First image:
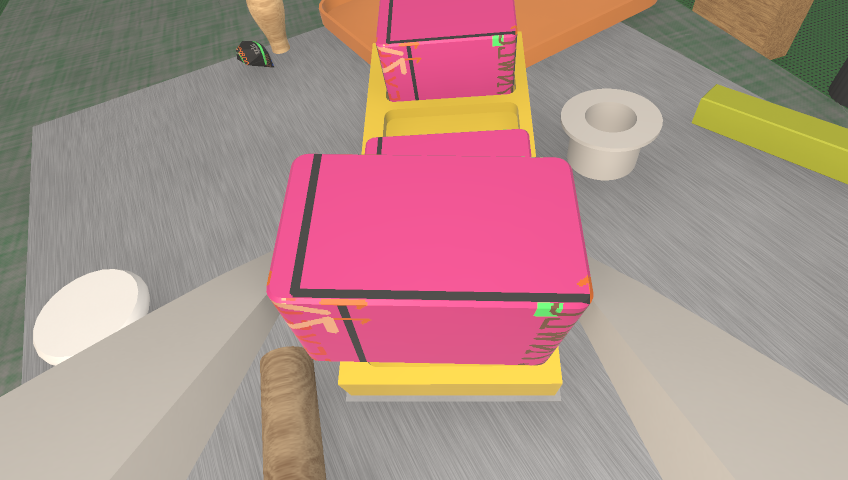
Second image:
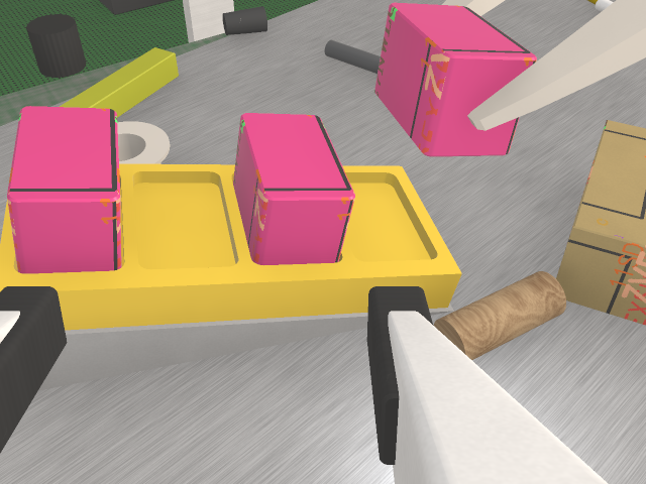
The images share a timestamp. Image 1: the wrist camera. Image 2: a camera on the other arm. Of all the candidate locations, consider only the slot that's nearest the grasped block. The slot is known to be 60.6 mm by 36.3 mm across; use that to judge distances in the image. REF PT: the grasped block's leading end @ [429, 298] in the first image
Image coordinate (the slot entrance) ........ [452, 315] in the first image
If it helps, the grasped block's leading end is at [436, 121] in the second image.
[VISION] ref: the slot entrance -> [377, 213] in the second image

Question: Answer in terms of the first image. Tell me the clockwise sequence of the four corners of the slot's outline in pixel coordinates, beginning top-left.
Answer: [372, 271], [534, 266], [543, 365], [364, 367]

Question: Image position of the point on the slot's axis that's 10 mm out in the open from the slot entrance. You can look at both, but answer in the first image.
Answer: [450, 305]

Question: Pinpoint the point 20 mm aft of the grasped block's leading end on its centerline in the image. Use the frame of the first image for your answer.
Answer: [429, 261]

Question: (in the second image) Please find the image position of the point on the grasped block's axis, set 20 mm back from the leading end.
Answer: [448, 72]

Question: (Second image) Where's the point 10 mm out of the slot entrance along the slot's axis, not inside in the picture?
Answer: [382, 194]

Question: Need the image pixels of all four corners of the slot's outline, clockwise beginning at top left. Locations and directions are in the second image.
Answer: [320, 172], [394, 172], [440, 259], [356, 262]

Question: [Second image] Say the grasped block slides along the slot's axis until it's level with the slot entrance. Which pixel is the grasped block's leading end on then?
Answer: [405, 217]

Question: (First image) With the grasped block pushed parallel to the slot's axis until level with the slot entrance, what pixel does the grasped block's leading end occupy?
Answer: [442, 349]

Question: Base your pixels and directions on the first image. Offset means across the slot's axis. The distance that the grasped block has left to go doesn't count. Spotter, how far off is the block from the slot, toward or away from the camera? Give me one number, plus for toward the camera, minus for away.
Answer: +11.4 mm

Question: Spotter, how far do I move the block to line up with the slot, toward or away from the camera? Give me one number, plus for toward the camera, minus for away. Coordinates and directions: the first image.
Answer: -11.4 mm

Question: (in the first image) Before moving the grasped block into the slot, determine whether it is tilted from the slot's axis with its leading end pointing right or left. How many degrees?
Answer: 6.3° left

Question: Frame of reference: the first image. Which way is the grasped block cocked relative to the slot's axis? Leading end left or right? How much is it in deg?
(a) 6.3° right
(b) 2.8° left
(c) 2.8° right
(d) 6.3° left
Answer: d

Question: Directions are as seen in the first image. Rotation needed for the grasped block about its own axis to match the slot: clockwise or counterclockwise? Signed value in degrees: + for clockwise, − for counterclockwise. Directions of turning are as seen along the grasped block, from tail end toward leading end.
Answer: 0.0

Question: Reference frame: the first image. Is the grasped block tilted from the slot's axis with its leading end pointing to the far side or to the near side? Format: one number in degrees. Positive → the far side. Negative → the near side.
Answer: -0.6

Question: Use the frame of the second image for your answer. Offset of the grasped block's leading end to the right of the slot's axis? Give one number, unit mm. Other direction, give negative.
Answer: +12.4
